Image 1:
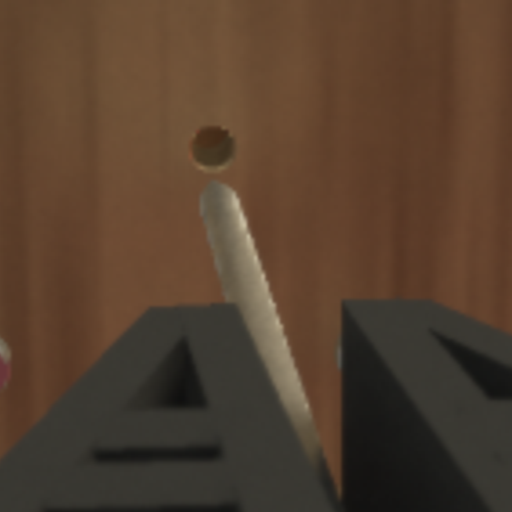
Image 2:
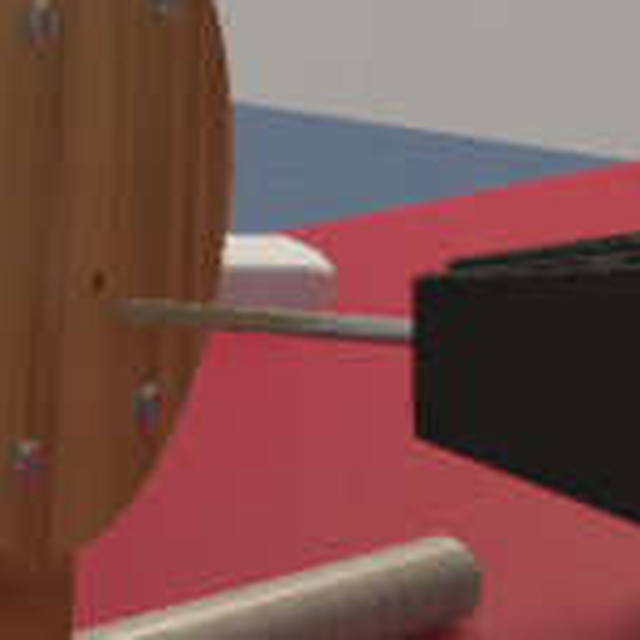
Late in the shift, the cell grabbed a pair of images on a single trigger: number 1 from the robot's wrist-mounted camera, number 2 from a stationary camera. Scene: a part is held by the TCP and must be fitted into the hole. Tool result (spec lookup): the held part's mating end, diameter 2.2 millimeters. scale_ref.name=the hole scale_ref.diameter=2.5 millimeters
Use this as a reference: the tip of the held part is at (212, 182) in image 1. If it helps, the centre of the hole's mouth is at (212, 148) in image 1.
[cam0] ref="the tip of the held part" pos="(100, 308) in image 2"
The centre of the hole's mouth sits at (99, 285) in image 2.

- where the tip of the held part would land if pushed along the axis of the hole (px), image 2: (98, 308)
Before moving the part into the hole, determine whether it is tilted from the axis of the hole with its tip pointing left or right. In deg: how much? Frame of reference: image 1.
left, 1 degree
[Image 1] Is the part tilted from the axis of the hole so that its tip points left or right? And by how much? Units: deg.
left, 1 degree
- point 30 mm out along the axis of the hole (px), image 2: (431, 337)
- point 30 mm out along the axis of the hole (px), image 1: (287, 430)
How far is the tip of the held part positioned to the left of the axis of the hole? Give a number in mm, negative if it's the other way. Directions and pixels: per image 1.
1
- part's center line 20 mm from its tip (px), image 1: (256, 326)
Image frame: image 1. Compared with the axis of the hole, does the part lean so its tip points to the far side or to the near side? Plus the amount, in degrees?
far side, 4 degrees
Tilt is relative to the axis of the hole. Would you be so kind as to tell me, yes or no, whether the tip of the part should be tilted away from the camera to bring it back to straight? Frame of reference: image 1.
No
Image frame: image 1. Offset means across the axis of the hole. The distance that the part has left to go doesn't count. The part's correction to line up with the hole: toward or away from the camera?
Toward
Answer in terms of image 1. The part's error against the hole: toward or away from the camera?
Away
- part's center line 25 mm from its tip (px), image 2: (372, 330)
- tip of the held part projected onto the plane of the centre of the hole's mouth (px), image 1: (212, 181)
